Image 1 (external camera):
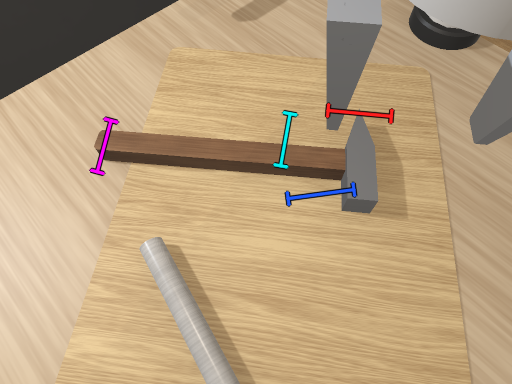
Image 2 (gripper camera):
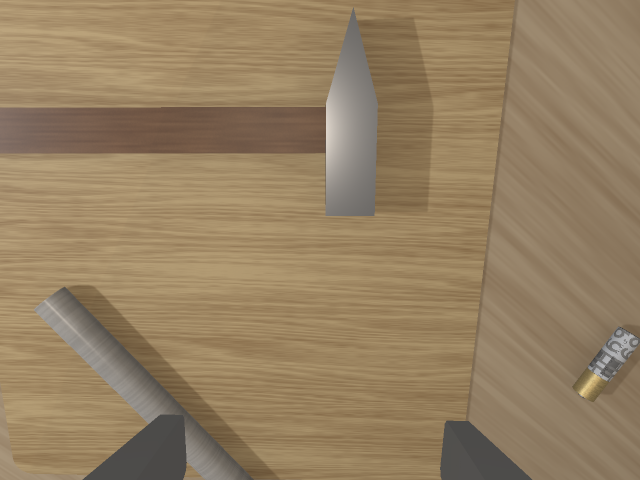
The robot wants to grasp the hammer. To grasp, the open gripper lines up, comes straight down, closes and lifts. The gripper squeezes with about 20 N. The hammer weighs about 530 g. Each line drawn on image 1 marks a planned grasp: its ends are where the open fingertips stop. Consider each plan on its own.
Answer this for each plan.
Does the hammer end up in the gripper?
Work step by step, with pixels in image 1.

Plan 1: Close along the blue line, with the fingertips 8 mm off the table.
Open fingertips: (288, 198) and (353, 189)
Way in: a finger hits the hammer at (356, 174).
Answer: No

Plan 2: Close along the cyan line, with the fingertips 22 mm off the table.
Open fingertips: (280, 165) and (290, 113)
Way in: clear.
Between the pads: nothing. They close 2 mm short of it.
Answer: No
